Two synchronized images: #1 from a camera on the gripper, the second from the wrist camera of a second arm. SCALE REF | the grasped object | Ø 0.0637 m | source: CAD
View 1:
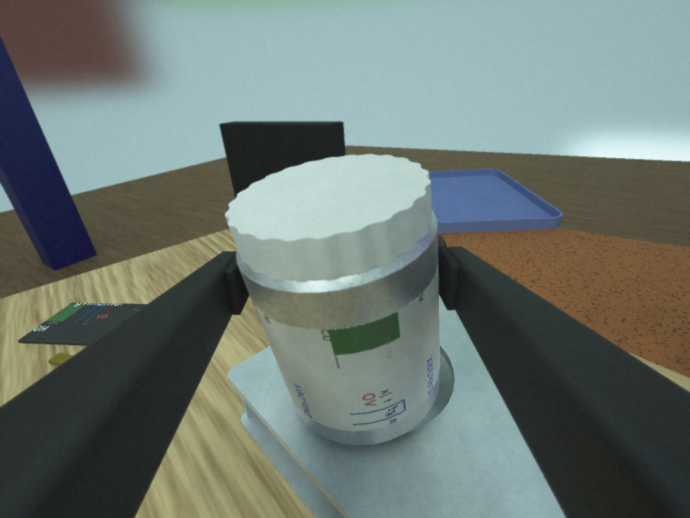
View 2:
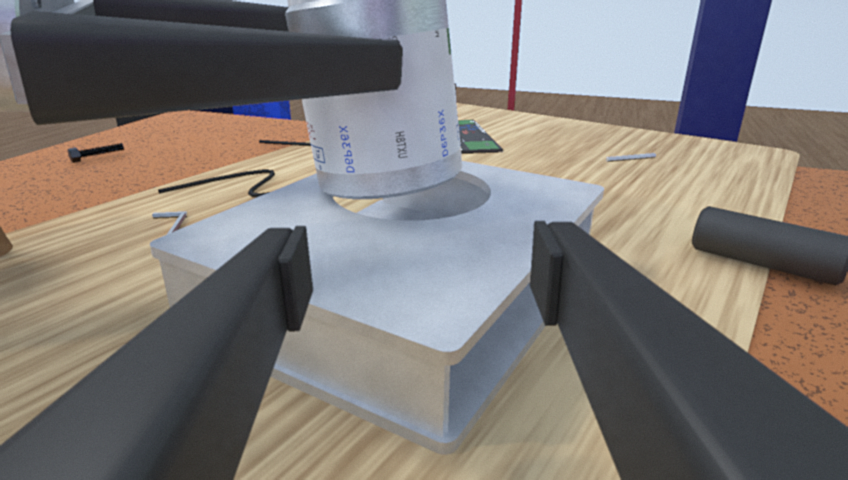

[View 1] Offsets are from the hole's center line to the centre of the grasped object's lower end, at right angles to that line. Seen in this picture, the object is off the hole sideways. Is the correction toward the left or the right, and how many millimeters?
Toward the right, 5 mm
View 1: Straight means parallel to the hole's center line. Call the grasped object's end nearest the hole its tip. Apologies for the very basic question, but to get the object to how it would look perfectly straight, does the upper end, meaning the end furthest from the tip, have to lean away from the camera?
Yes
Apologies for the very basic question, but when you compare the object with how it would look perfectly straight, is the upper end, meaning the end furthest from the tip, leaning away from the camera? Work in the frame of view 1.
No
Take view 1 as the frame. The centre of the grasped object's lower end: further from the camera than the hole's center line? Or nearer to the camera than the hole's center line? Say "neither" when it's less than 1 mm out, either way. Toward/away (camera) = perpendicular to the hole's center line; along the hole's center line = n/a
Nearer
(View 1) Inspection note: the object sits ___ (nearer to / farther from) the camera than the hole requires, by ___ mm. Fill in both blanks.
Nearer to, 8 mm
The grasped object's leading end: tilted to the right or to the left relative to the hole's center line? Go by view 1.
Right
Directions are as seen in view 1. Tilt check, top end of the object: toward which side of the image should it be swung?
Right
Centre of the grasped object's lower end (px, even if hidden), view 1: x=364, y=374
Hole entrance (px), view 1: x=374, y=367
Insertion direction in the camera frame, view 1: [0.07, 0.89, 0.46]
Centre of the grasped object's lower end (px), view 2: x=391, y=177
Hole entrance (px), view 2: x=411, y=189
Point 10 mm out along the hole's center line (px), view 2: x=411, y=167
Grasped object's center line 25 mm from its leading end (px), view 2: x=383, y=121
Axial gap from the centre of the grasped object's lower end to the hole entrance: 4 mm
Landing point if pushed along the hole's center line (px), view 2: x=391, y=187
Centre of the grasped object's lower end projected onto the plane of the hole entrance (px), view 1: x=364, y=381
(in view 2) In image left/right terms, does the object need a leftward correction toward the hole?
No
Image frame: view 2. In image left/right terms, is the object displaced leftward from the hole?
Yes
